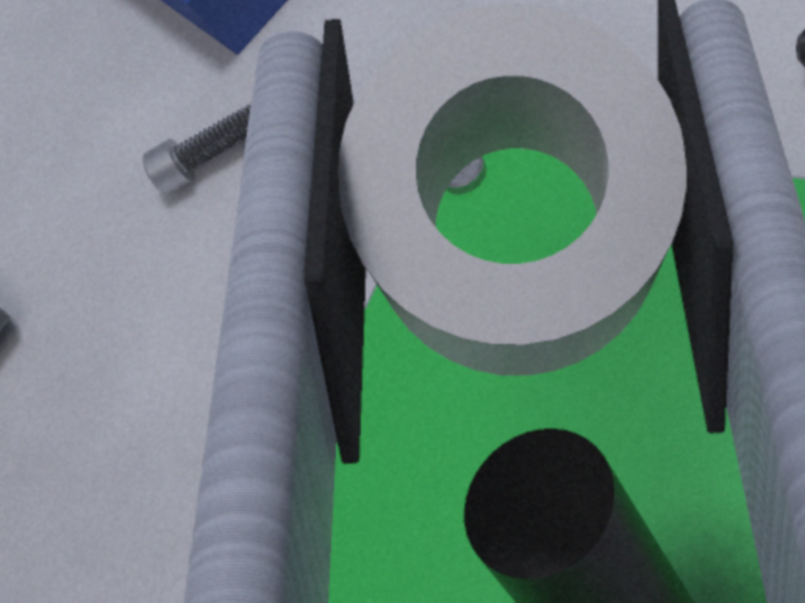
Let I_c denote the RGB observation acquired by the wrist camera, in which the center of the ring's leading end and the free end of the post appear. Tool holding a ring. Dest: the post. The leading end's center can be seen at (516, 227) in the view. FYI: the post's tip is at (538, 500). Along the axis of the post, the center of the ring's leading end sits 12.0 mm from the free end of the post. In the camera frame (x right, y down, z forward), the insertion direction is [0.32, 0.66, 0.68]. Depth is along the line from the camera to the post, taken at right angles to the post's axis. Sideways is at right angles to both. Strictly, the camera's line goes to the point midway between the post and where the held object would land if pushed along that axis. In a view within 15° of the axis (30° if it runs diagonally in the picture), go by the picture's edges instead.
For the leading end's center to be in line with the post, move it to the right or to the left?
left

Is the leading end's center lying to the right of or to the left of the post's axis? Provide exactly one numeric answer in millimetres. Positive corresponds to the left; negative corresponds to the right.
-10.2

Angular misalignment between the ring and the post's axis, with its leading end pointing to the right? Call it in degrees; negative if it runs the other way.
-3

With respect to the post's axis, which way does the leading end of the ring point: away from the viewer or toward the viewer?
away

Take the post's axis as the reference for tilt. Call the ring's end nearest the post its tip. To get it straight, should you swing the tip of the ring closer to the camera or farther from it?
closer

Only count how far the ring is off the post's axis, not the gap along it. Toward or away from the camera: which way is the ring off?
Away from the camera

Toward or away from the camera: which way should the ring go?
Toward the camera
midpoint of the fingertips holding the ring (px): (506, 98)
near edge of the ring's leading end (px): (593, 354)
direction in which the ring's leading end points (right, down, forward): [0.01, 0.32, 0.95]
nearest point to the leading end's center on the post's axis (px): (486, 428)
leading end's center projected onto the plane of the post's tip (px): (561, 306)
